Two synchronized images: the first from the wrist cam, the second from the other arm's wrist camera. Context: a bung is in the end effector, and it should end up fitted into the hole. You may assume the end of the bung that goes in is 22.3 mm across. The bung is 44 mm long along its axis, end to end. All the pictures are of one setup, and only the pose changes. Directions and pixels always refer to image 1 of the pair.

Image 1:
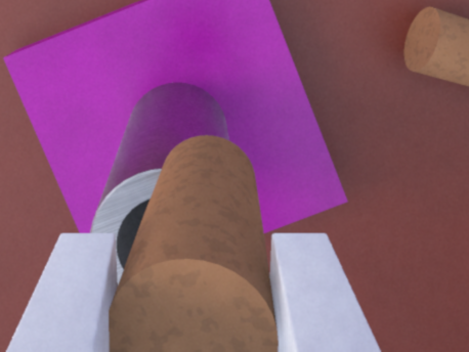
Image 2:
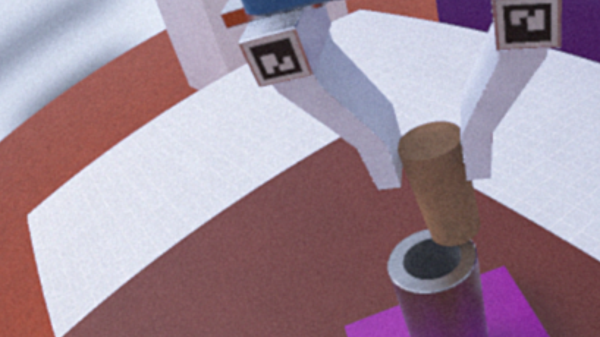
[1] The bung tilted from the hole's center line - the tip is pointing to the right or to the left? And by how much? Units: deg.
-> Right, 5°
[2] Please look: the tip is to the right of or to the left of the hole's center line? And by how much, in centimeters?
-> Right, 0.9 cm
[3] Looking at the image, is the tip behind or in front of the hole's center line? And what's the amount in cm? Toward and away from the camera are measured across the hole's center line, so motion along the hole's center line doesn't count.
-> In front, 1.6 cm
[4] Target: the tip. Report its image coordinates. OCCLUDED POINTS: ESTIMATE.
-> x=208, y=180
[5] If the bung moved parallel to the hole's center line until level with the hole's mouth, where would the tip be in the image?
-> x=207, y=178

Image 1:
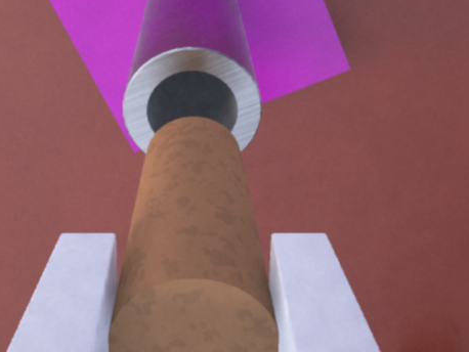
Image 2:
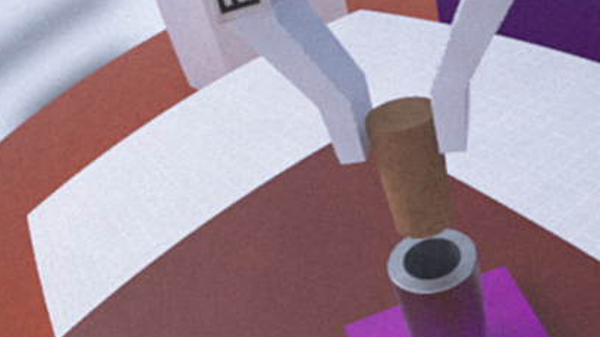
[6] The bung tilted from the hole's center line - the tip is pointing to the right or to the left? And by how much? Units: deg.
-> 0°
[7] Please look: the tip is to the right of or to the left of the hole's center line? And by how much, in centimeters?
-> 0.0 cm
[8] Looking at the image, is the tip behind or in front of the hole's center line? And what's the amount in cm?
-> 0.0 cm
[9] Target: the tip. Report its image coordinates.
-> x=193, y=159
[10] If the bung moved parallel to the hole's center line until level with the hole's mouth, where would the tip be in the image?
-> x=193, y=111

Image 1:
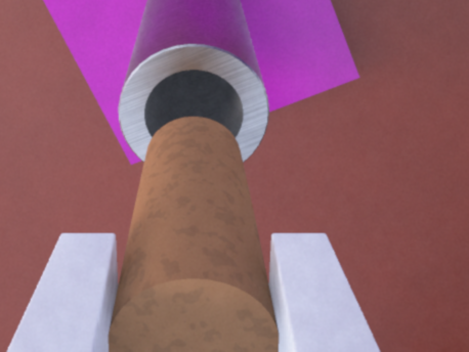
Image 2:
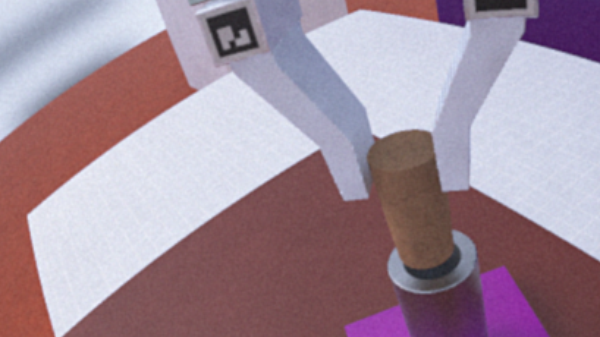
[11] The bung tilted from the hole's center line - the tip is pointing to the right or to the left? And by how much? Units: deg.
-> 0°
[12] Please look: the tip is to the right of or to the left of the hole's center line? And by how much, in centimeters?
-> 0.0 cm
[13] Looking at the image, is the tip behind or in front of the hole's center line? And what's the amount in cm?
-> Behind, 0.5 cm
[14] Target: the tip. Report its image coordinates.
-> x=193, y=159
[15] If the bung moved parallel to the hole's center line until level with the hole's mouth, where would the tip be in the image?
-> x=193, y=134

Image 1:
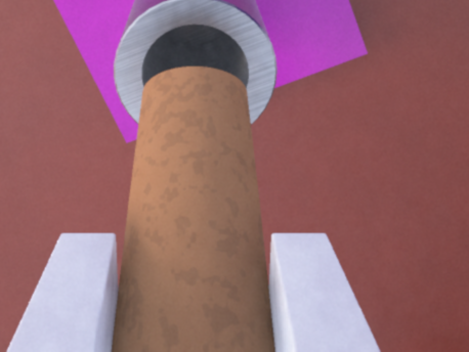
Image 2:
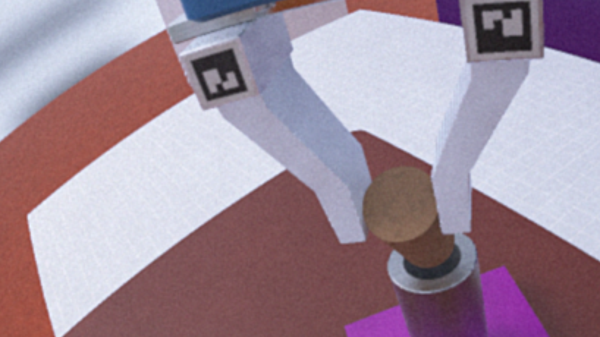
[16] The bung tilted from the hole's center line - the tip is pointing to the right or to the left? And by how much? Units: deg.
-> Right, 1°
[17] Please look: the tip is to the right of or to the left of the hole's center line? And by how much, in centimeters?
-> 0.0 cm
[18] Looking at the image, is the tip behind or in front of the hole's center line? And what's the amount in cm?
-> 0.0 cm
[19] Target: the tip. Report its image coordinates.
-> x=194, y=95
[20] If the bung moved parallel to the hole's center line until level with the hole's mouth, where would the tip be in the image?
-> x=194, y=74
